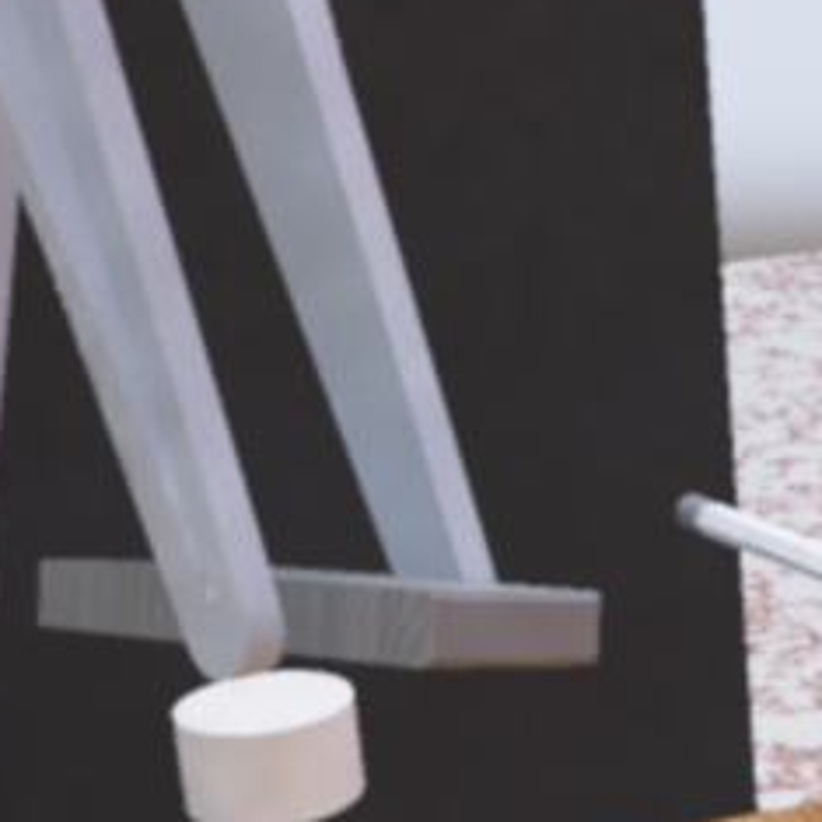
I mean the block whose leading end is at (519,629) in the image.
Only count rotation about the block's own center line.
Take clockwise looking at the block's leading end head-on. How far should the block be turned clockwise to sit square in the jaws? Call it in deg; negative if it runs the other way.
-8
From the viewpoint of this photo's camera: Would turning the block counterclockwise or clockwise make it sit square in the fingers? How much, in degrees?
counterclockwise, 8 degrees
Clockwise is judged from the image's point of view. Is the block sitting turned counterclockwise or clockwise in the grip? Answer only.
clockwise
